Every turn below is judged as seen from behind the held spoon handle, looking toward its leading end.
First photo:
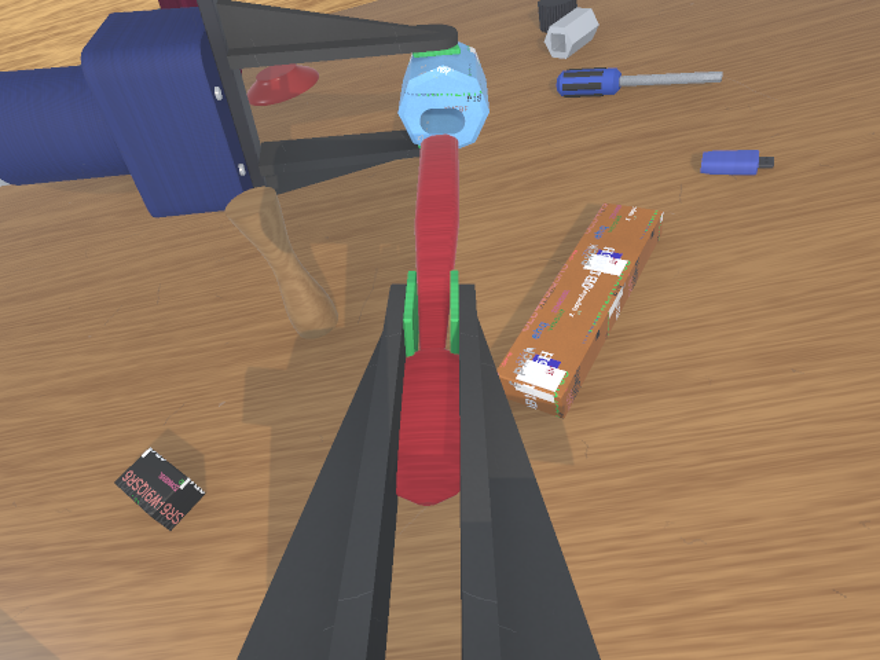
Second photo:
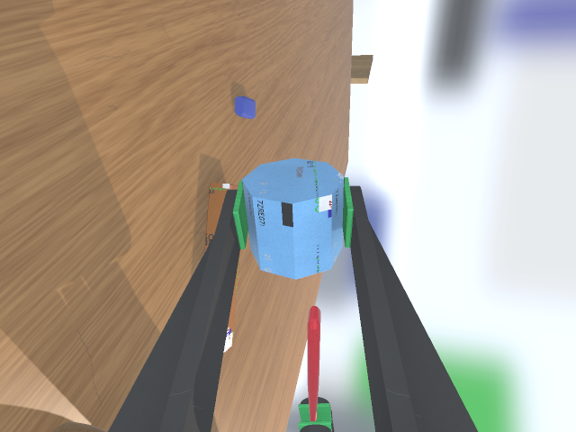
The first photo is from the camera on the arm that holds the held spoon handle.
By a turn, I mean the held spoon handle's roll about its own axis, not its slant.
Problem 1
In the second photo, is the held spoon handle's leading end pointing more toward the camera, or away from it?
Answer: Toward
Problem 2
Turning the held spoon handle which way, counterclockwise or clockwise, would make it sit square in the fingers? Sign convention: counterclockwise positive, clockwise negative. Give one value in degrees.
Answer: -5
